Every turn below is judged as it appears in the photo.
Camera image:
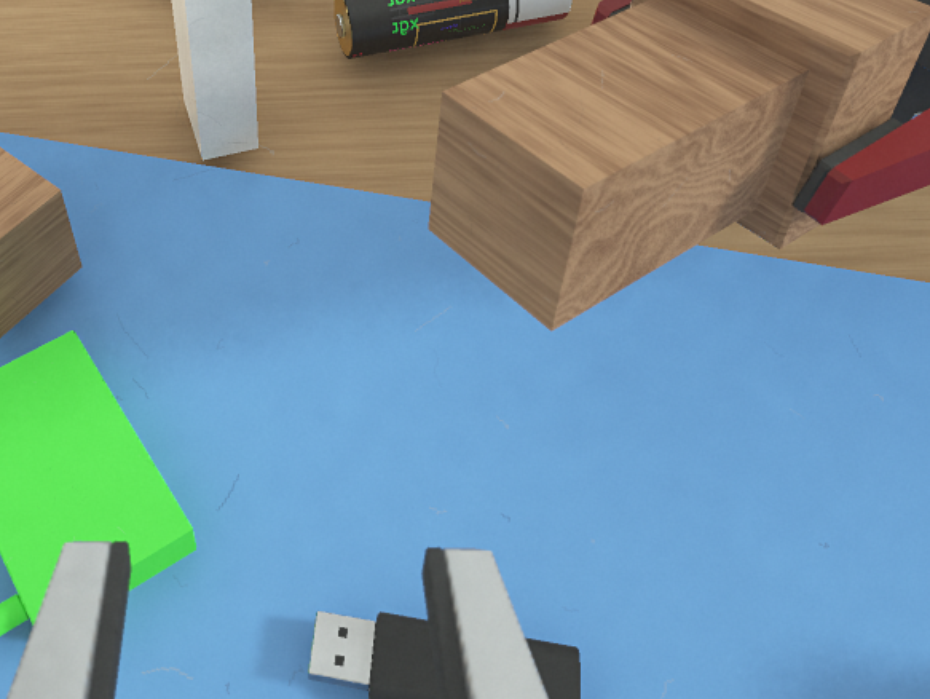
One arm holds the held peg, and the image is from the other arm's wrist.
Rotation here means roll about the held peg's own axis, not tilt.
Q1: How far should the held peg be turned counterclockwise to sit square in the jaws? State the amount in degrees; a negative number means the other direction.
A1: -8
